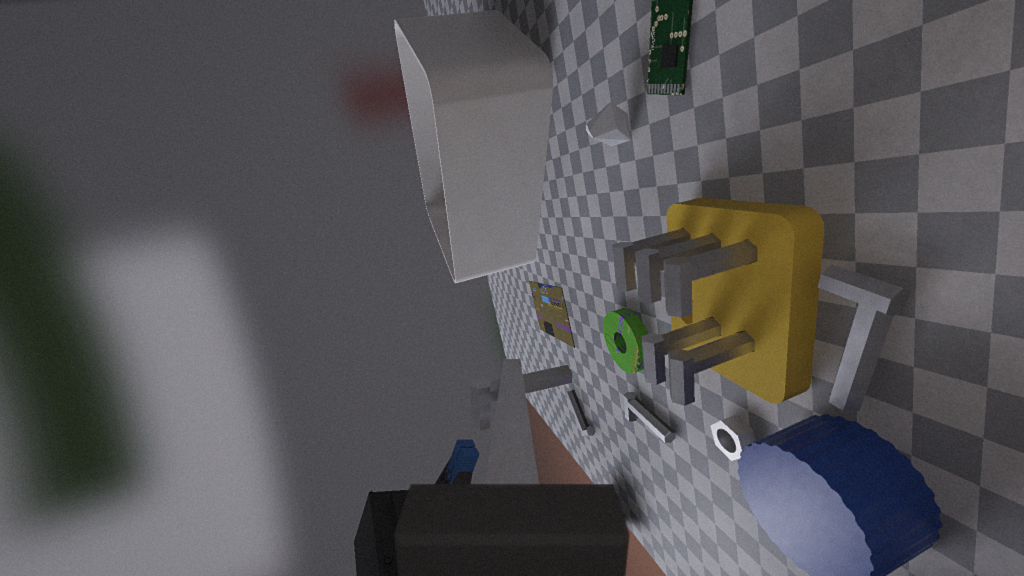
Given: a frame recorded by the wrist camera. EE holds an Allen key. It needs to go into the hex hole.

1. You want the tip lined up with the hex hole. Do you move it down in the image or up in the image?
up
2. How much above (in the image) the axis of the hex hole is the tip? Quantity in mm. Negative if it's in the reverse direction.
-7.4
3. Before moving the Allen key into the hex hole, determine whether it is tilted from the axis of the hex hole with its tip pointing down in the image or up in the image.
down
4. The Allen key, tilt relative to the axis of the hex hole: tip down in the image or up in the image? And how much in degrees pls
down, 6°
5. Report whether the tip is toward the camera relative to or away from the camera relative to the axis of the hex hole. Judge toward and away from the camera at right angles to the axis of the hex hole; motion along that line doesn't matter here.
away
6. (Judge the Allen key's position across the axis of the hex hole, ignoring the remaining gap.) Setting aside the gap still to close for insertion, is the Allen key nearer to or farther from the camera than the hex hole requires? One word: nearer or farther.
farther
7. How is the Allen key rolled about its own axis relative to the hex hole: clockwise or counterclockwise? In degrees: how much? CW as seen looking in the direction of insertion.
0°
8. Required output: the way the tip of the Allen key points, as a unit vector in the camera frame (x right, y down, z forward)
[0.92, -0.11, 0.39]
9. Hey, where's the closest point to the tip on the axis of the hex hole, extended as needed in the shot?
[569, 354]
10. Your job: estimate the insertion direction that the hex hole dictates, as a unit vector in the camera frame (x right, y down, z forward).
[0.93, -0.26, 0.25]
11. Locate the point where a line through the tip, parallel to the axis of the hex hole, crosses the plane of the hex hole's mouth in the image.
[679, 334]
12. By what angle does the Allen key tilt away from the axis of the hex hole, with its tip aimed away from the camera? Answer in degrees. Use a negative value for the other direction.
+10
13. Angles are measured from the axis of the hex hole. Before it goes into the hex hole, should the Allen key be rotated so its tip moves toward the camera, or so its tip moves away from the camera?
It should be rotated so its tip moves toward the camera.
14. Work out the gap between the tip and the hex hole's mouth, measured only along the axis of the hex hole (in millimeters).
56.7 mm
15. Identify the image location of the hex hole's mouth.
[685, 314]
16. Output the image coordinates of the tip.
[568, 373]
